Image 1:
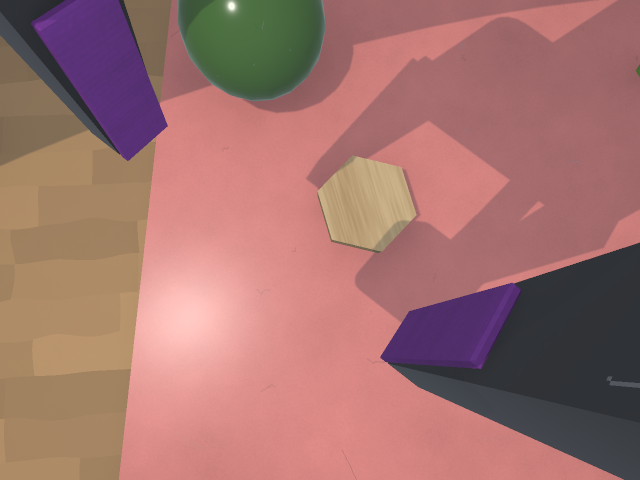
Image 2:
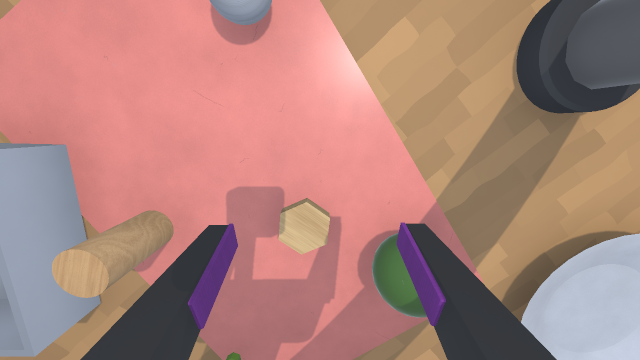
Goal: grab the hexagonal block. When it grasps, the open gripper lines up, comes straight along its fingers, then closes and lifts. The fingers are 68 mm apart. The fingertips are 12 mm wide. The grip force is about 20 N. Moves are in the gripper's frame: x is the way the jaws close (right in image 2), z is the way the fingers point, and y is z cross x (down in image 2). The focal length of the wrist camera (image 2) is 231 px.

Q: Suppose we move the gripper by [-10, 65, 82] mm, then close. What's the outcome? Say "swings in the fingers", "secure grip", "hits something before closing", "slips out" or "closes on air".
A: secure grip
